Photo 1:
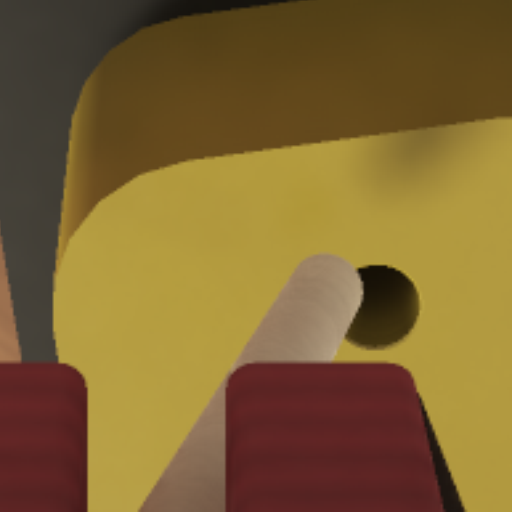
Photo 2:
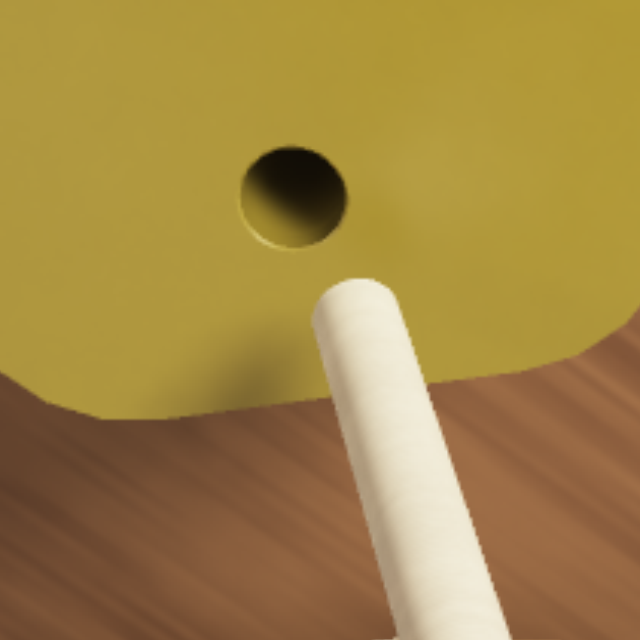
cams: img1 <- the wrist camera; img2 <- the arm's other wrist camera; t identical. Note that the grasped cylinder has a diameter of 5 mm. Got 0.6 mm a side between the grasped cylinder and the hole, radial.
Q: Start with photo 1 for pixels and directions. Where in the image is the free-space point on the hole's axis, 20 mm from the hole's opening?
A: (407, 441)
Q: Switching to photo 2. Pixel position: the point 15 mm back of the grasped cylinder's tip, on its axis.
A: (400, 463)
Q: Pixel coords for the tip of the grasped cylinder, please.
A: (355, 317)
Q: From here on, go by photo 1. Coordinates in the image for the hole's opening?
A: (376, 307)
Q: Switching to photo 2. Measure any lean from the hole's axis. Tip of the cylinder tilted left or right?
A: Left
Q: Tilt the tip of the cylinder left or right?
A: Right
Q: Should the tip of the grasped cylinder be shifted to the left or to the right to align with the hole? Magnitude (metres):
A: 0.0052 m left
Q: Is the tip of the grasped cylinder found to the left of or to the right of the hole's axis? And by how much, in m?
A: 0.0052 m right
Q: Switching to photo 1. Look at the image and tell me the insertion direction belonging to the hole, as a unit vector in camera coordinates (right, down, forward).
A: [0.00, -0.19, 0.98]
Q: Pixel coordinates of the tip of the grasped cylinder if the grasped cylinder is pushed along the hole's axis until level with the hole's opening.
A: (318, 247)
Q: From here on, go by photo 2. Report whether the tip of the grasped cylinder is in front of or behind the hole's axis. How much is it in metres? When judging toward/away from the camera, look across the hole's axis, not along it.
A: 0.0033 m behind
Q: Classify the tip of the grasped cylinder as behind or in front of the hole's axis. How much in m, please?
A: 0.0033 m behind
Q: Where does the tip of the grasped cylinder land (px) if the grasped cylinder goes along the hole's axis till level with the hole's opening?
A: (365, 270)
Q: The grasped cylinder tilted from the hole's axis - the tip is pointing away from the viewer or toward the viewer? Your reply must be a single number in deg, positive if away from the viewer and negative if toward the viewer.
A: -5
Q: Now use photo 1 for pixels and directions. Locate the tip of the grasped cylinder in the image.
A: (326, 289)
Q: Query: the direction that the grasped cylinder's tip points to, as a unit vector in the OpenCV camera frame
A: [0.22, -0.04, 0.97]
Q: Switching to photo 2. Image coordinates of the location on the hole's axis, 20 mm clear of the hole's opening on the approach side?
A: (254, 331)
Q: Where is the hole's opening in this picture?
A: (292, 199)
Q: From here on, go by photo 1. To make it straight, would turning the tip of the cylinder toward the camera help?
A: Yes
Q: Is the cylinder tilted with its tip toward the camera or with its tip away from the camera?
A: It's tilted 11° with its tip away from the camera.
